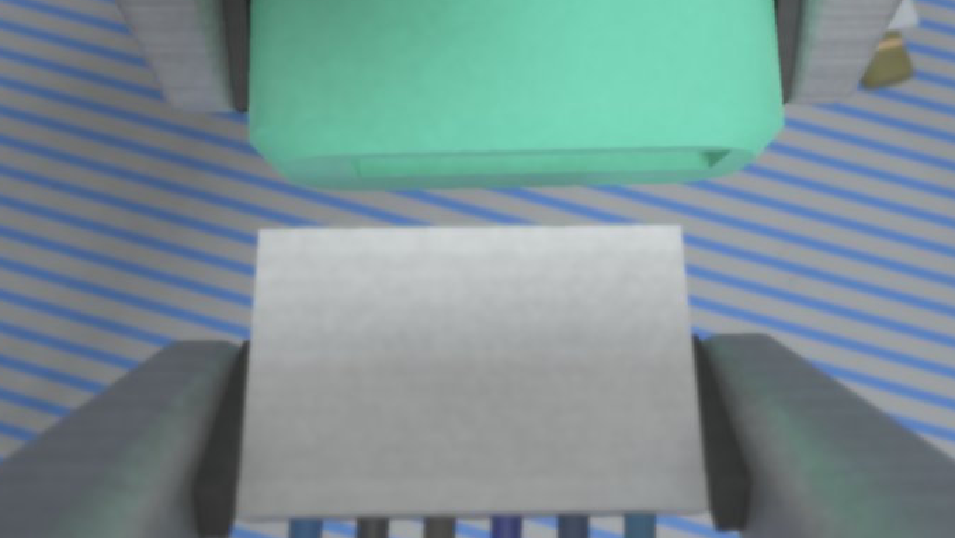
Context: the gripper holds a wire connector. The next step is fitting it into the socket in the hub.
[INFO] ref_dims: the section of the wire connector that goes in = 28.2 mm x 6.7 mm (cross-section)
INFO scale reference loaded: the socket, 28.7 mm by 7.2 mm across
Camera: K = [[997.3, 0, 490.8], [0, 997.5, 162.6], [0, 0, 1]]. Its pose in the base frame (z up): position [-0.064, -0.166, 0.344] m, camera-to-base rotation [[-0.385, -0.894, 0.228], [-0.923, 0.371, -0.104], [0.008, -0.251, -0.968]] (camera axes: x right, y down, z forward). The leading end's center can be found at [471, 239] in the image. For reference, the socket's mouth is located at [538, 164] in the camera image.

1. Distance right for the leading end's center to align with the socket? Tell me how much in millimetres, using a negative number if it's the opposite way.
5
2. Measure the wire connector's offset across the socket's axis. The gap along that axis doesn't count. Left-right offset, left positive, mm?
5 mm
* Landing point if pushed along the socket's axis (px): [468, 147]
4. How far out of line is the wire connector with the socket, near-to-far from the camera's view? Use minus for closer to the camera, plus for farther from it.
-7 mm
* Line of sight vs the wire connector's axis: 71°
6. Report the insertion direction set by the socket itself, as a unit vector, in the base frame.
[0.93, -0.36, 0.05]
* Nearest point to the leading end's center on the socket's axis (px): [541, 248]
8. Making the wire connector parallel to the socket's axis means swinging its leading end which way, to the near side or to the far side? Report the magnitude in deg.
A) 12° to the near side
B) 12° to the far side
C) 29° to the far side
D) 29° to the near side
A
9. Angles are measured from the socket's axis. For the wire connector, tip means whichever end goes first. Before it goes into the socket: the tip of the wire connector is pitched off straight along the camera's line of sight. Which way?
Away from the lens
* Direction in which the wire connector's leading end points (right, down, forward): [-0.02, -0.92, 0.39]
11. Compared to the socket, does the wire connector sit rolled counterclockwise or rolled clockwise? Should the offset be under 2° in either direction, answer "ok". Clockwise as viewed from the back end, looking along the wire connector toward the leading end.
ok
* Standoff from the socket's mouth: 7 mm
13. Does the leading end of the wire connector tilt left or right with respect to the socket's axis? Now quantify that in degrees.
0°
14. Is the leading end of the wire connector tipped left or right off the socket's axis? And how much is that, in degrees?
0°
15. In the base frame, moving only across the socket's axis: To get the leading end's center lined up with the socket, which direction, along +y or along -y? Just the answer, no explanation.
-y
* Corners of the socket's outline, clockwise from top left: [349, 159], [732, 150], [709, 168], [359, 177]
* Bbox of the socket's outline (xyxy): [349, 150, 732, 177]
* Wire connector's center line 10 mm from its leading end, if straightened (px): [474, 385]
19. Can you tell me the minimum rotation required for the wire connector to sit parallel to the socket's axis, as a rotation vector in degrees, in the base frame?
[-4, -11, 1]
